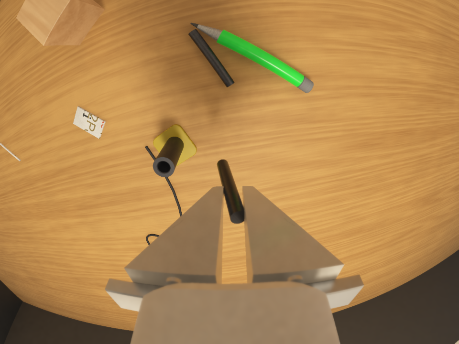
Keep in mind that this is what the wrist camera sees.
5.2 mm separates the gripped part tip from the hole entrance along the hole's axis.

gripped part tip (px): (222, 164)
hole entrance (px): (163, 167)
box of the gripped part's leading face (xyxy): [216, 159, 228, 169]
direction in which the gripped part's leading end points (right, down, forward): [-0.16, -0.49, 0.86]
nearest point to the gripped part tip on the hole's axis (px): (162, 170)
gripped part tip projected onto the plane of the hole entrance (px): (222, 161)

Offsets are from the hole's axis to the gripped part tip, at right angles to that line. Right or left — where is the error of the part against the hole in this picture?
Right

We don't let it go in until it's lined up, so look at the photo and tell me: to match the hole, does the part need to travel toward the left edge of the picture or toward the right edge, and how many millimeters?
Toward the left edge, 44 mm

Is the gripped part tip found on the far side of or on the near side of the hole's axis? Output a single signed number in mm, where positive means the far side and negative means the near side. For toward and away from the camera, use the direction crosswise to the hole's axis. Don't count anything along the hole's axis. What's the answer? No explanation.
-18

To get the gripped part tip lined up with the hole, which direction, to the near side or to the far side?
far side

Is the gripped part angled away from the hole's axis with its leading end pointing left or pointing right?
left

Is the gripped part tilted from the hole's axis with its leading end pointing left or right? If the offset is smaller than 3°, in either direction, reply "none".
left
